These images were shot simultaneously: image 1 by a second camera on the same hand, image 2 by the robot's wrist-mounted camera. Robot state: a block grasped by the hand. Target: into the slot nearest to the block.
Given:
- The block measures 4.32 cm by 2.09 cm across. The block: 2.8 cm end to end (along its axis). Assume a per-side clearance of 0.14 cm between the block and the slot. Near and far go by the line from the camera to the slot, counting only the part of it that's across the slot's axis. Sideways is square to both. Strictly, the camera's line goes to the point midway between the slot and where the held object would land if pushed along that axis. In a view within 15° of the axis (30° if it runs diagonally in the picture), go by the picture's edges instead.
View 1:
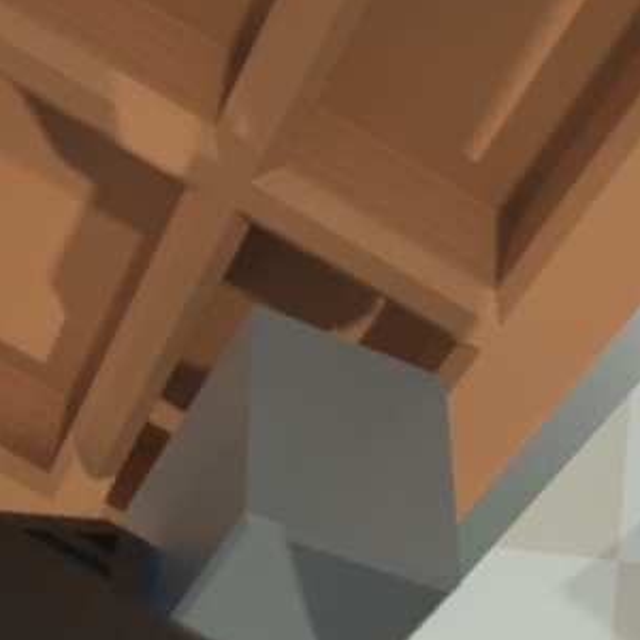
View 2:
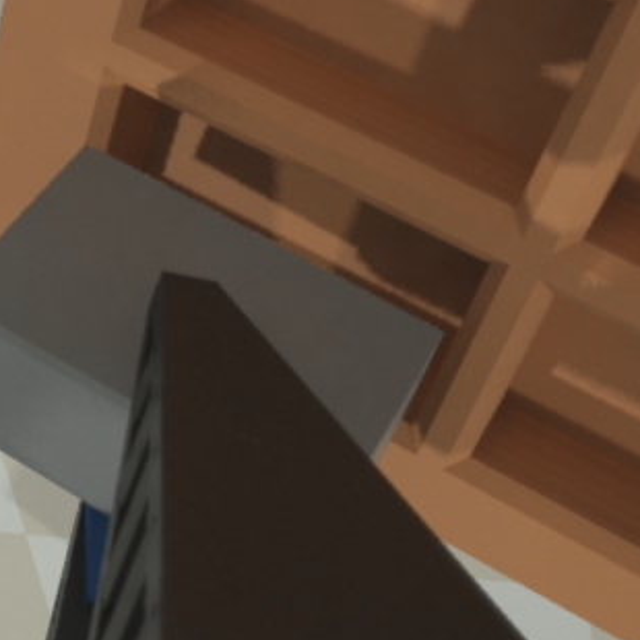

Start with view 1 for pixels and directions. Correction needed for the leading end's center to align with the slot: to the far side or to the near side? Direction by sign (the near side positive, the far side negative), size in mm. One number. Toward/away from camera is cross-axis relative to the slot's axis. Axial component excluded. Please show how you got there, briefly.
View 1: leading end at (255, 473), slot at (259, 440)
View 2: leading end at (243, 291), slot at (261, 261)
Let g be the gap along the axis, d the offset away from view 1's camera, and s the offset to the right in view 1
s ≈ 1.1 mm
In view 1 it looks 3.3 mm out along the axis: 0.68 g + 0.74 d = 3.3
In view 2 it looks 0.9 mm across the axis (right is positive): -0.89 d + 0.46 s = 0.9
Solving: g = 5.3 mm, d = -0.4 mm
Final answer: -0.4

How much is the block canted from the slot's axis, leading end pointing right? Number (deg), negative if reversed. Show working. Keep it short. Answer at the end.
Leading end at (255, 473)
20 mm back along its center line: (250, 622)
If it were straight, that would be at (198, 603)
The difference has a component of 55.8 px right
At about 10.22 px/mm, that's 55.8 / 10.22 = 5.5 mm
Its tail end leans asin(5.5 / 20) = 16° that way, so its leading end points left
Final answer: -16

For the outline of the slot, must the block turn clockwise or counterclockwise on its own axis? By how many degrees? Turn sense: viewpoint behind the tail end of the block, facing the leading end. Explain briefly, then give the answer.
Across its leading end, its midline runs from (172, 444) to (336, 500)
Matched to the slot, that would run from (170, 446) to (337, 499)
So it's rolled about 2° clockwise
Final answer: Counterclockwise, 2°
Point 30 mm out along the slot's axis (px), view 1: (171, 634)
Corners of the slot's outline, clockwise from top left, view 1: (246, 233), (454, 353), (269, 605), (96, 512)
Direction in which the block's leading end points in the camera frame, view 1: [0.01, -0.78, 0.62]
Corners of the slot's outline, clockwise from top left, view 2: (115, 88), (485, 271), (407, 434), (71, 253)
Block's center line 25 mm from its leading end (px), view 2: (128, 447)
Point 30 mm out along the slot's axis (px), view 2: (136, 386)
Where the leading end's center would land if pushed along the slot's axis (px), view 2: (263, 271)
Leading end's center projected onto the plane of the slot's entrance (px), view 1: (269, 441)
